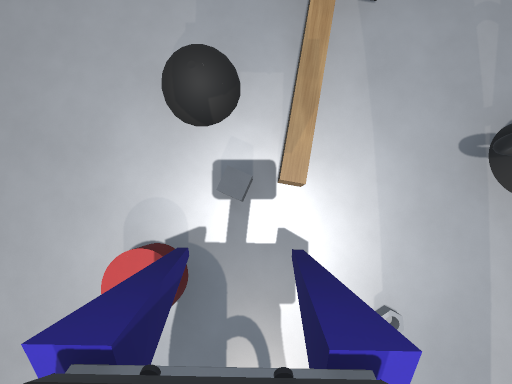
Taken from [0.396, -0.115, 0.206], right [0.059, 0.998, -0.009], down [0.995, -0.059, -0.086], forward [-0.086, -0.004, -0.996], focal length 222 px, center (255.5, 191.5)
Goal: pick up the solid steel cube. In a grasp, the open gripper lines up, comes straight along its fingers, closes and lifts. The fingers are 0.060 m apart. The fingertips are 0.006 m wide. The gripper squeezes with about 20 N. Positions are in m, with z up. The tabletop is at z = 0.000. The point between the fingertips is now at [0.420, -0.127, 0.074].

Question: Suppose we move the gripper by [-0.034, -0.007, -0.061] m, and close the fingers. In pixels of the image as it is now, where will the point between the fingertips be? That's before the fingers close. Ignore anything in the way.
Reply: [236, 200]

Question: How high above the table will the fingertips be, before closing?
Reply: 0.013 m

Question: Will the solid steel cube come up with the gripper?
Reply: No.

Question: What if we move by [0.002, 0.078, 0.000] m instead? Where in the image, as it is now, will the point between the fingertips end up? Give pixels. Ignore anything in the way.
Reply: [375, 248]

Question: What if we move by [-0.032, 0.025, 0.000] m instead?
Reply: [279, 195]
